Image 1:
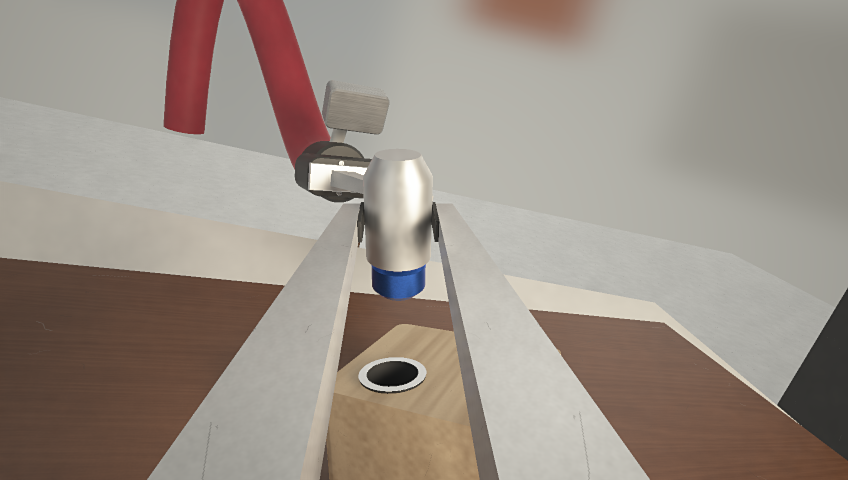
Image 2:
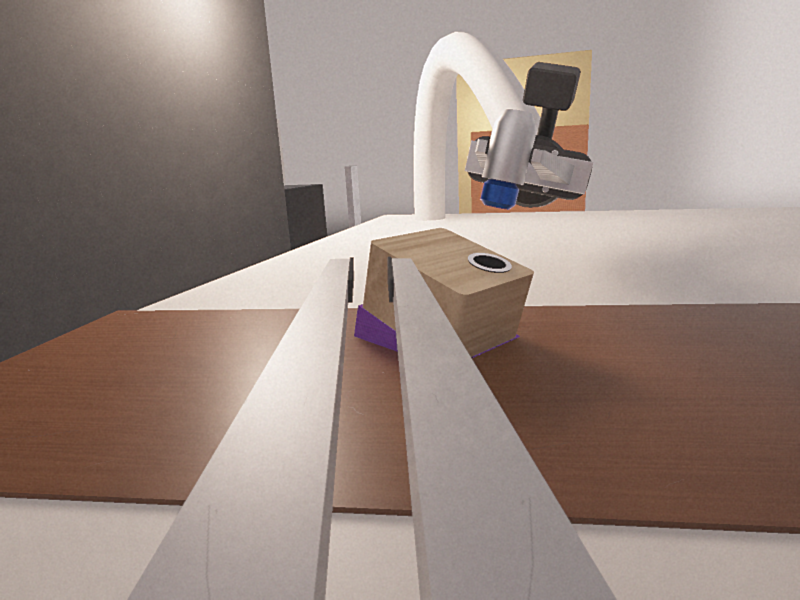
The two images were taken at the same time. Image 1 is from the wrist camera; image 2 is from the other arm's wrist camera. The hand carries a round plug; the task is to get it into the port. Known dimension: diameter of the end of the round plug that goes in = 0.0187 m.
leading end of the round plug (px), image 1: (398, 290)
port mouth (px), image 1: (392, 373)
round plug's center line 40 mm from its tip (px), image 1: (398, 182)
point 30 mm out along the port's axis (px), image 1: (389, 295)
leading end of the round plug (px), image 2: (496, 207)
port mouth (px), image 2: (489, 261)
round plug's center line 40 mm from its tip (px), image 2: (514, 130)
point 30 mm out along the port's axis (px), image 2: (502, 210)
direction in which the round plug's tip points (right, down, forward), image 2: [-0.19, 0.95, 0.24]
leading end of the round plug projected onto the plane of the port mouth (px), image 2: (483, 260)
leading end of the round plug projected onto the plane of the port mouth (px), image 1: (401, 371)
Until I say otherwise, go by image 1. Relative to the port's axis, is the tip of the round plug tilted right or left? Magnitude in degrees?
left, 1°
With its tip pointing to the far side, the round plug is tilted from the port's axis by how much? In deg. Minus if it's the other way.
14
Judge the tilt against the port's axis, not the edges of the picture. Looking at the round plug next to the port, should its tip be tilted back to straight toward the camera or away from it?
Its tip should be tilted back toward the camera.
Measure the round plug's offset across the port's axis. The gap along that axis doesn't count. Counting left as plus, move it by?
3.4 mm
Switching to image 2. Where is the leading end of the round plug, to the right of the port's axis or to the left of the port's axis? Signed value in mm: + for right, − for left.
-3.4
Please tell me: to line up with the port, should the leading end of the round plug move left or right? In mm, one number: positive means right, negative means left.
3.4
